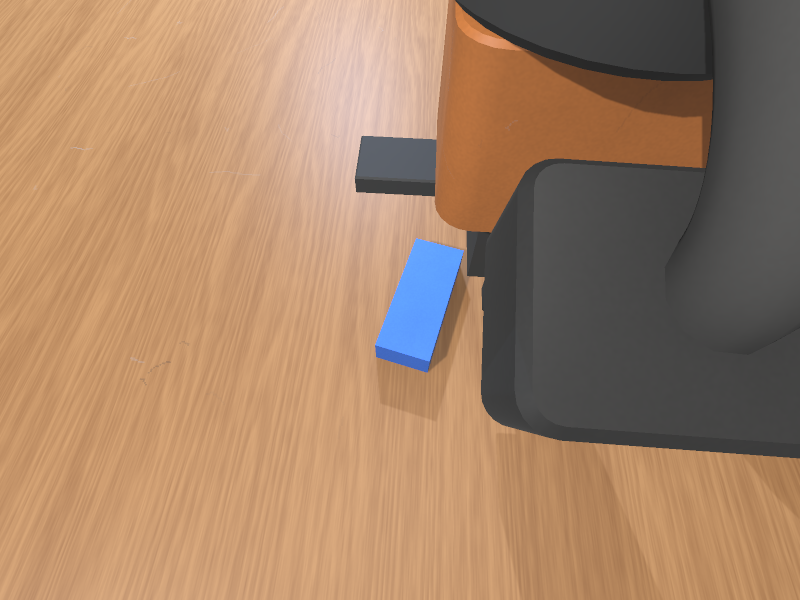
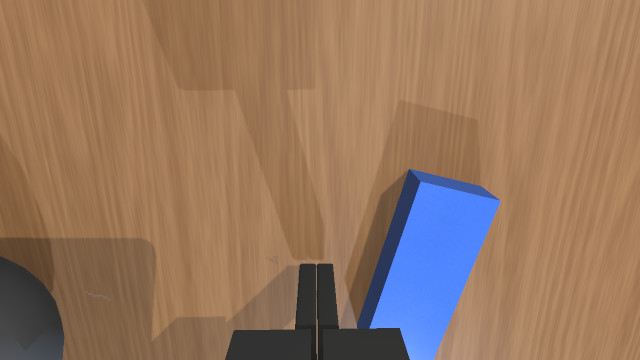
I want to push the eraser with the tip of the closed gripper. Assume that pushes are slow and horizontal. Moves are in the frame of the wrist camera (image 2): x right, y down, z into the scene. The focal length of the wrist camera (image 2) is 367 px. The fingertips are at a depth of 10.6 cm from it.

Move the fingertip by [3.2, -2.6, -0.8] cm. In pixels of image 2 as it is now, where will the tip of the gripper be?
[434, 191]

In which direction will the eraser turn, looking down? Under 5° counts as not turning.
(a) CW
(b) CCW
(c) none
a
